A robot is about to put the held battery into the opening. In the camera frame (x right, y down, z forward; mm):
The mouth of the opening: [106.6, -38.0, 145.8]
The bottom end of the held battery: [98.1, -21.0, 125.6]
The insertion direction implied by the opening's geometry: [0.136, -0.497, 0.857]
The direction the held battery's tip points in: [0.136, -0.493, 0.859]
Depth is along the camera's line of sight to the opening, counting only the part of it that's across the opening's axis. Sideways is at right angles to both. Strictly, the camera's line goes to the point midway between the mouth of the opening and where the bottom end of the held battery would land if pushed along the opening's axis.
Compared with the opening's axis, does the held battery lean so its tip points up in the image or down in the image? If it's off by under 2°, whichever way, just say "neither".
neither
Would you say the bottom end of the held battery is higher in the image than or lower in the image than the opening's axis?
lower
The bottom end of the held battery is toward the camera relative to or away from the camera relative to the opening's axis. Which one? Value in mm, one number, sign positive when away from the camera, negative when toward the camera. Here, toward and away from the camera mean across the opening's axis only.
-2.3
